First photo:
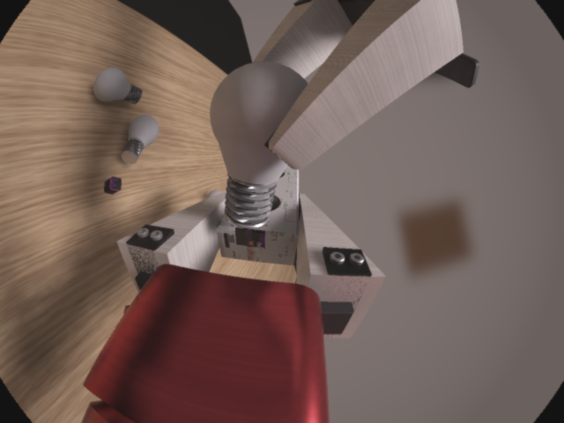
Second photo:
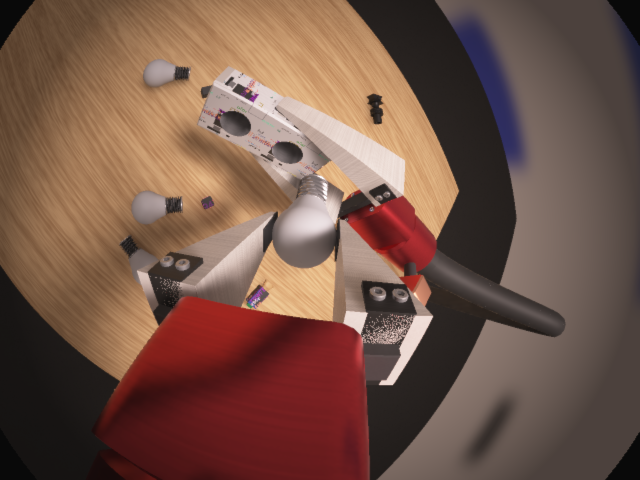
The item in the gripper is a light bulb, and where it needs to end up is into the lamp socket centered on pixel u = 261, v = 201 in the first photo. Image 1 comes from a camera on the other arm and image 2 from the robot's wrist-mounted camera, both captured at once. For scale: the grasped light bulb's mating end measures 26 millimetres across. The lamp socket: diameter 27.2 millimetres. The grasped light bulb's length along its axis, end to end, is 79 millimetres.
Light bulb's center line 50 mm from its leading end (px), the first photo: (261, 125)
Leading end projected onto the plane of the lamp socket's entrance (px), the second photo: (316, 173)
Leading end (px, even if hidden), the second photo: (314, 183)

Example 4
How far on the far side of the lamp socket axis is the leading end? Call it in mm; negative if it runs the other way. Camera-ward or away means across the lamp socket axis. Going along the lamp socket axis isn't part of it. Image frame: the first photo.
-33.0

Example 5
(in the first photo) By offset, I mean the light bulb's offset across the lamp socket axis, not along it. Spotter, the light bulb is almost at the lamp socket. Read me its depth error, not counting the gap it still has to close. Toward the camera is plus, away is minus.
+33.0 mm
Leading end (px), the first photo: (246, 215)
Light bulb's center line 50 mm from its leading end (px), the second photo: (305, 229)
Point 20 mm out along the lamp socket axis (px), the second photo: (281, 170)

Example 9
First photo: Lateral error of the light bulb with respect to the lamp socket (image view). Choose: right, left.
Left

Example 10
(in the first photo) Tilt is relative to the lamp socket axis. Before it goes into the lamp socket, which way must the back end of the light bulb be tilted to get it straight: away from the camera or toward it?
The back end must be tilted 3° toward the camera.
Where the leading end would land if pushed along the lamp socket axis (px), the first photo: (247, 231)

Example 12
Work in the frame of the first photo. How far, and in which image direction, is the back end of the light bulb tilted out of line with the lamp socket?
8° to the right
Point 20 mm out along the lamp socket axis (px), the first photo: (262, 176)
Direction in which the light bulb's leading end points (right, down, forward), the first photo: [-0.21, 0.83, 0.51]
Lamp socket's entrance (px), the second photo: (287, 153)
